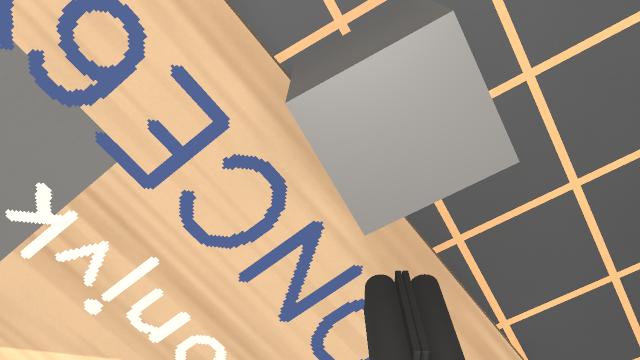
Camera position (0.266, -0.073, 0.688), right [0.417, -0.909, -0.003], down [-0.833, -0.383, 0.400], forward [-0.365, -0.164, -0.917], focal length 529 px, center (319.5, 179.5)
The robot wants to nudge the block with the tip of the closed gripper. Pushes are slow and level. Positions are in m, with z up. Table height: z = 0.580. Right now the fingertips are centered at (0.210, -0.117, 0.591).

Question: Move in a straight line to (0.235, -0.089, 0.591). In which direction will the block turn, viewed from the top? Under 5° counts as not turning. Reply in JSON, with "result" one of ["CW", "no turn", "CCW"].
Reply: {"result": "CW"}

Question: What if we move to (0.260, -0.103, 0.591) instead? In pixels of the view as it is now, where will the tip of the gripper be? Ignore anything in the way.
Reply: (457, 58)
